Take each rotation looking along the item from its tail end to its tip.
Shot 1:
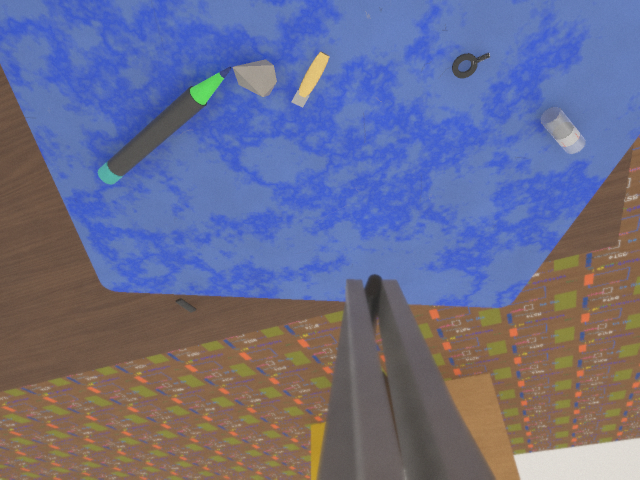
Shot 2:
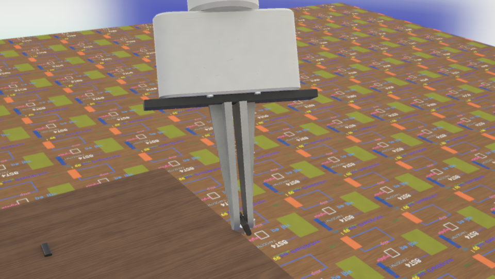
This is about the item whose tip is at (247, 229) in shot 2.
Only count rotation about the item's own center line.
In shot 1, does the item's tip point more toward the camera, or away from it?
away

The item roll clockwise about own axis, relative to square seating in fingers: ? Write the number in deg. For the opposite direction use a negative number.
18

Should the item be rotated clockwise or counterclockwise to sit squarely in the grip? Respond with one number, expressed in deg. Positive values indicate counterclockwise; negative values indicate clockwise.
18
